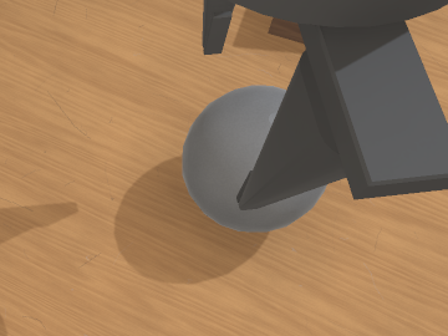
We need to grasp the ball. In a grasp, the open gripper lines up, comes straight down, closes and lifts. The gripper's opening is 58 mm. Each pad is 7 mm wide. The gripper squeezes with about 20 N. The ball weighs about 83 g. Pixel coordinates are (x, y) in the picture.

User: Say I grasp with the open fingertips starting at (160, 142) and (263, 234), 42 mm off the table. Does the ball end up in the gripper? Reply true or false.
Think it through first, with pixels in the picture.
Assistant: Way in: clear.
The fingers overlap it by 10 mm from their tips.
They meet a corner or a slope.
That's too steep for friction to hold.
Answer: false
